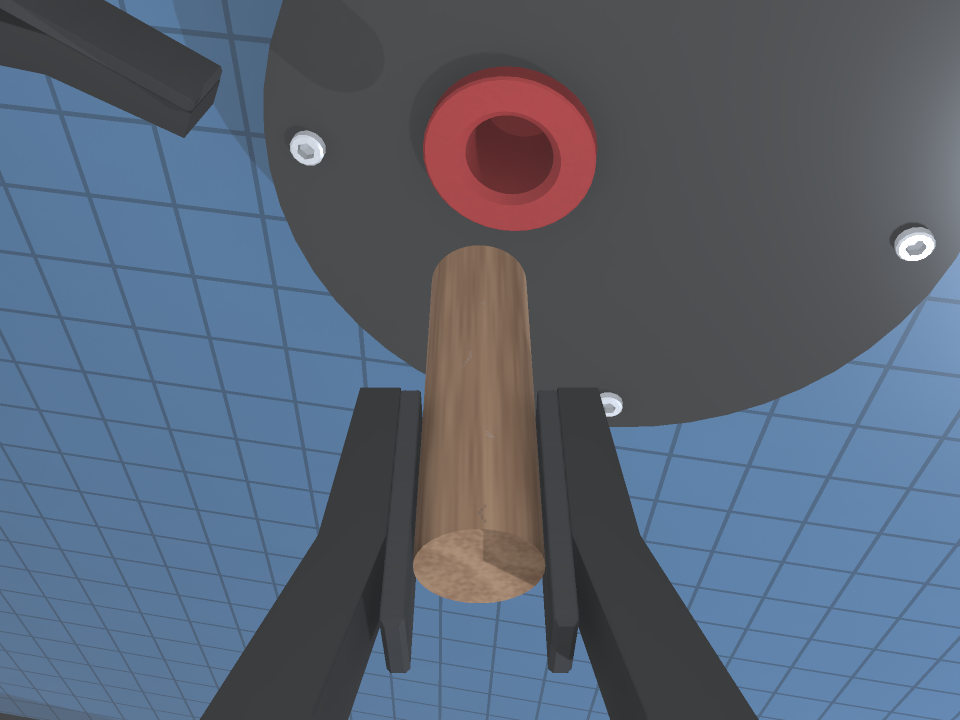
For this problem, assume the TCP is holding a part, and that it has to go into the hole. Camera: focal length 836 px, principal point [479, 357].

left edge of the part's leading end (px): [432, 276]
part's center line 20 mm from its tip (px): [479, 384]
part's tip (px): [479, 284]

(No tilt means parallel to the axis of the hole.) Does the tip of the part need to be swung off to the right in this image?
Yes.

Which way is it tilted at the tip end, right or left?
left
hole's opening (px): [508, 160]
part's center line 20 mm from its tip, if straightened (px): [454, 385]

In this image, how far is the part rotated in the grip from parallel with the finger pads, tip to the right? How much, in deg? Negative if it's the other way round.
0
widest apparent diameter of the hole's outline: 89 px
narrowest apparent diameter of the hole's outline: 78 px
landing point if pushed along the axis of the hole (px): [503, 182]
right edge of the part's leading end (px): [525, 291]

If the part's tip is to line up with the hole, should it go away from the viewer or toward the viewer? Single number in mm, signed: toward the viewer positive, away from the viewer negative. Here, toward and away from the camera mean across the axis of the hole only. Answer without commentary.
4.2

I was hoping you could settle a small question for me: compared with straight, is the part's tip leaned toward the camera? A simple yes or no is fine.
No
